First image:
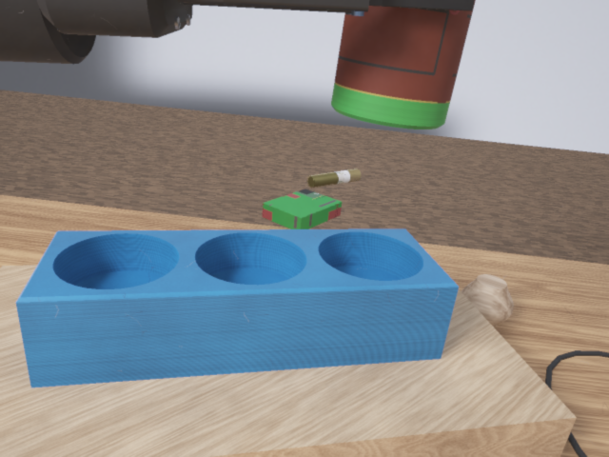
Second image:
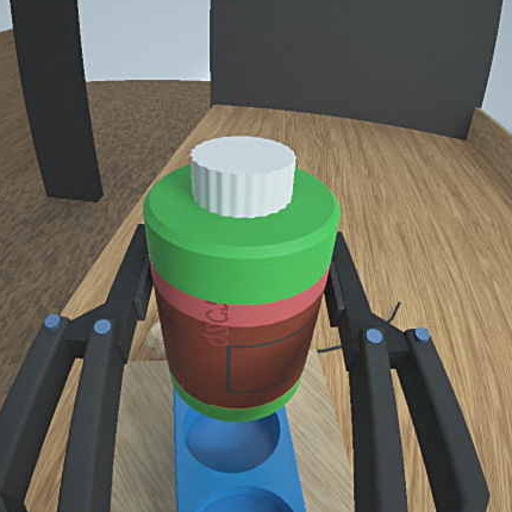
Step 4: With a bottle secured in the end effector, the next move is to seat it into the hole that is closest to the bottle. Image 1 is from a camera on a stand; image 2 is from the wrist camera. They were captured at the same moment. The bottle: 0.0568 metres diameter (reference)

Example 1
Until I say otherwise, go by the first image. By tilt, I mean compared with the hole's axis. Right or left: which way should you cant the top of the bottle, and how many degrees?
Left, 3 degrees
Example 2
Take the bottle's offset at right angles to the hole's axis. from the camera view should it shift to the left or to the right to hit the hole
to the right
